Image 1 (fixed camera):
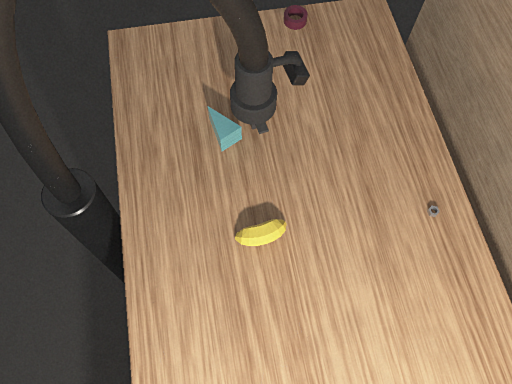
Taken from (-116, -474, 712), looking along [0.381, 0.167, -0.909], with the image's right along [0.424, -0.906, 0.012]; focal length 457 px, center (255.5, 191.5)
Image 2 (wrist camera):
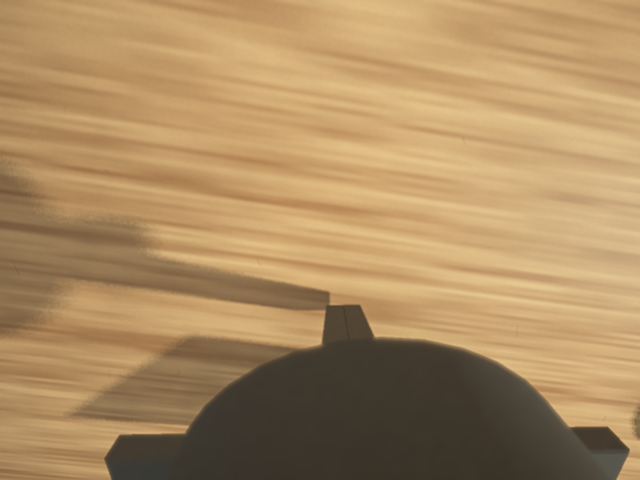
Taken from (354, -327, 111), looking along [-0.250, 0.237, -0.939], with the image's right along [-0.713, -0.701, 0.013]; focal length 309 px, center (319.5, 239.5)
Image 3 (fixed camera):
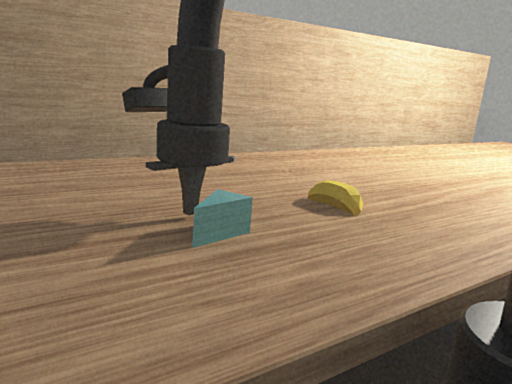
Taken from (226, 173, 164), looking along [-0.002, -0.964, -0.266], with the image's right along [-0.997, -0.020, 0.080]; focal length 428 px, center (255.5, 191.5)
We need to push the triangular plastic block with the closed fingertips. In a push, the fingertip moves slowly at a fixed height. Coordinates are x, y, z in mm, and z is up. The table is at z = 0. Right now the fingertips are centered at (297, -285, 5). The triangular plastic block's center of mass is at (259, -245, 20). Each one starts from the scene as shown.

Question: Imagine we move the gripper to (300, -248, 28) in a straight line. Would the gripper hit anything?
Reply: No

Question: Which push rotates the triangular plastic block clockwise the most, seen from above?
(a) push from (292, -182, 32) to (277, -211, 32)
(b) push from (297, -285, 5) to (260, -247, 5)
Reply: (b)

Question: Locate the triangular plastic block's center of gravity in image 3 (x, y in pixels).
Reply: (221, 216)

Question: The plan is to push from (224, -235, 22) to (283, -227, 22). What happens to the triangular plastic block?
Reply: It slides, and turns clockwise by about 25° (seen from above).

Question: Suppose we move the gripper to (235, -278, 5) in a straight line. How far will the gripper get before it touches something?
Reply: About 28 mm

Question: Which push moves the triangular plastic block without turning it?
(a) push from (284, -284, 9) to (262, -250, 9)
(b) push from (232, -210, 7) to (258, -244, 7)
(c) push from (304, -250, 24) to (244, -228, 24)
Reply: (b)

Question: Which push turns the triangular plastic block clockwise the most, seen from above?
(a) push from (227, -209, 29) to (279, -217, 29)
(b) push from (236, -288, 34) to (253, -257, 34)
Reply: (a)

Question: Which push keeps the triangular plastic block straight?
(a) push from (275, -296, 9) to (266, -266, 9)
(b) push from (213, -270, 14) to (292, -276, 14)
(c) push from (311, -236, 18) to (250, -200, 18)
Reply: (a)
